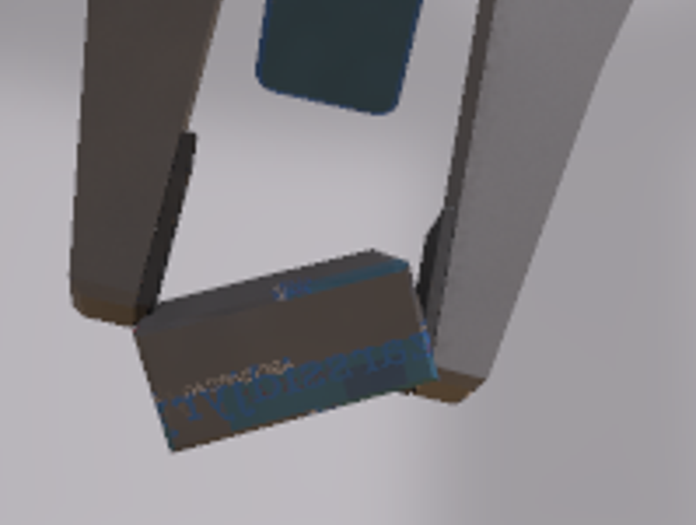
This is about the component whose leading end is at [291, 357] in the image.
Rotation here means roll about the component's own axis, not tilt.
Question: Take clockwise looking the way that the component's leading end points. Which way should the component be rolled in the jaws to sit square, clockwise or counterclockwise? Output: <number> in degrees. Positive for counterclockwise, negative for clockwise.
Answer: 29

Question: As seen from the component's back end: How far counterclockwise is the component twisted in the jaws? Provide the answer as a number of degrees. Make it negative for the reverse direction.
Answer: -29
